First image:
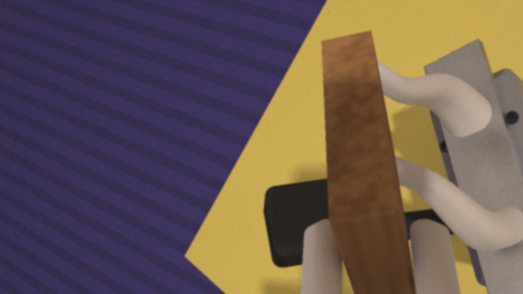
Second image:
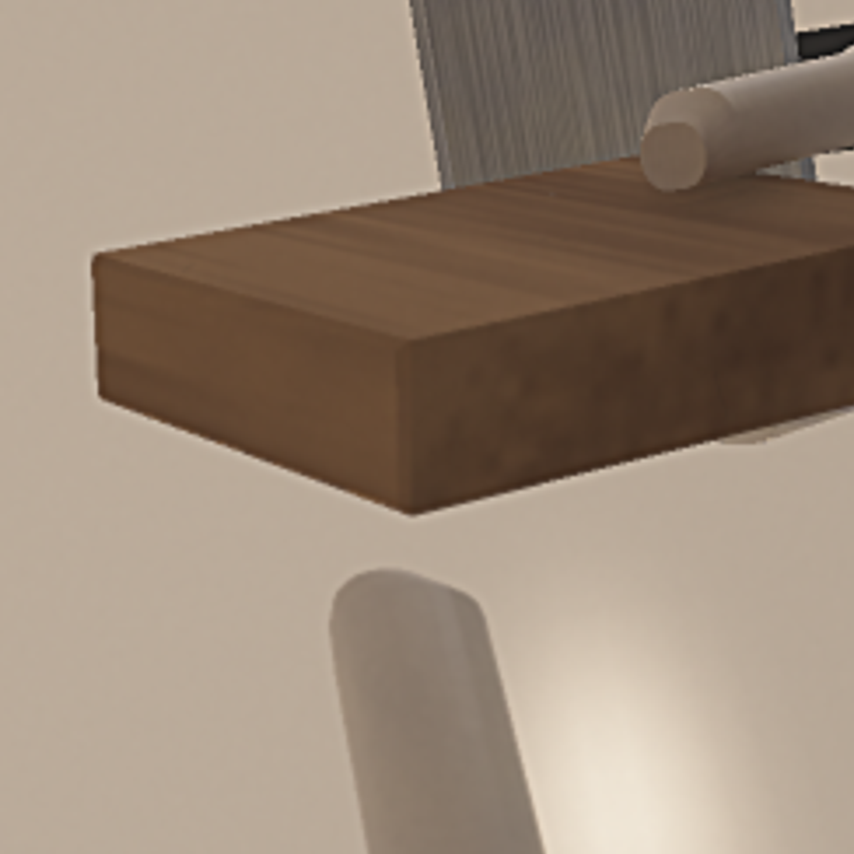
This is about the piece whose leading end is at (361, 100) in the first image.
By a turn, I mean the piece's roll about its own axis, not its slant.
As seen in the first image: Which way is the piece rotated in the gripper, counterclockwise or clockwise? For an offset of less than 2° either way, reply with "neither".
Counterclockwise

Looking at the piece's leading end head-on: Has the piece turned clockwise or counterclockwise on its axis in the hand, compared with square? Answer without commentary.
Clockwise

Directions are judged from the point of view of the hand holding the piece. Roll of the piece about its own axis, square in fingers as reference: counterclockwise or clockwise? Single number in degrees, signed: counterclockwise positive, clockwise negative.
12

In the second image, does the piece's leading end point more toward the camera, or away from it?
Toward
